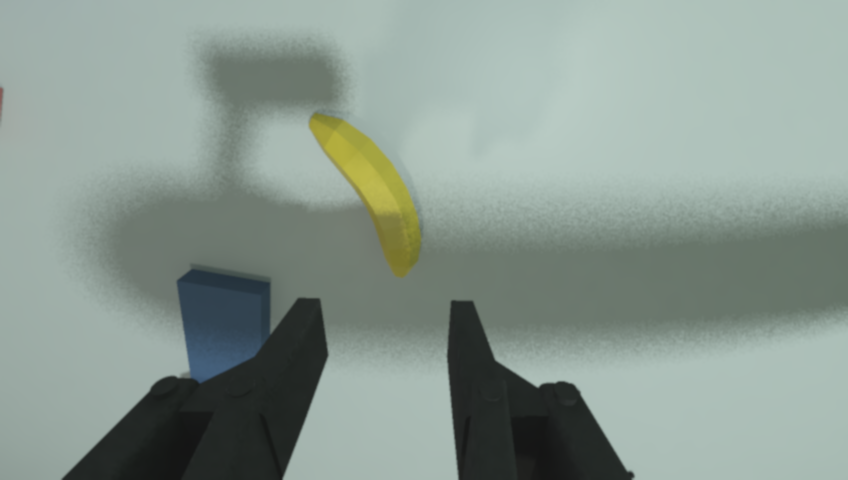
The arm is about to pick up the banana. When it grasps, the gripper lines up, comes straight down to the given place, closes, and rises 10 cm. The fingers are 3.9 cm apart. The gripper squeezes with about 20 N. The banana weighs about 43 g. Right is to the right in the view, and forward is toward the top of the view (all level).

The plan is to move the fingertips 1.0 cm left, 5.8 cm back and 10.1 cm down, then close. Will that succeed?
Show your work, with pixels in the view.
Open fingertips: (364, 292) and (421, 293)
Their height above the table: 1.6 cm
Way in: clear.
Between the pads: nothing. They close 0.5 cm short of it.
Answer: No
